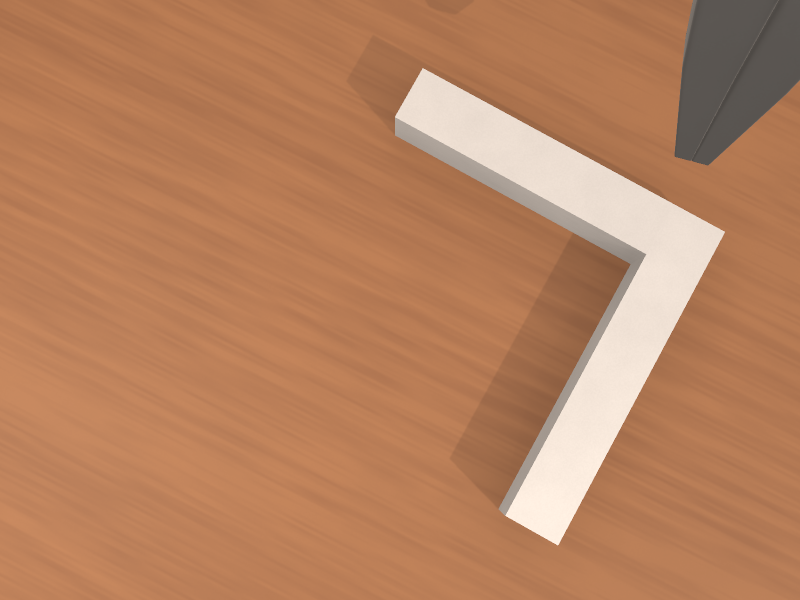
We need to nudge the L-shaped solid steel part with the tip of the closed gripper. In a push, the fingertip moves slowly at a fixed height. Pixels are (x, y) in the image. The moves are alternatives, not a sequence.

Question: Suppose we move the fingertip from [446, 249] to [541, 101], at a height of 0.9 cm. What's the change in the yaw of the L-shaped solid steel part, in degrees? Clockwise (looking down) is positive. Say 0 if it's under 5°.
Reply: 34

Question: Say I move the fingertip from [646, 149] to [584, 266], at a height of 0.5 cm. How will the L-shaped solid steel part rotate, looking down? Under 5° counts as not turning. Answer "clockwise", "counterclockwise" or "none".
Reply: none

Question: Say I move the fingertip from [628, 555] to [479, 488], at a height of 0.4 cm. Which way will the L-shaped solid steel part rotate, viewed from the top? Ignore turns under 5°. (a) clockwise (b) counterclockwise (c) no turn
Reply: a
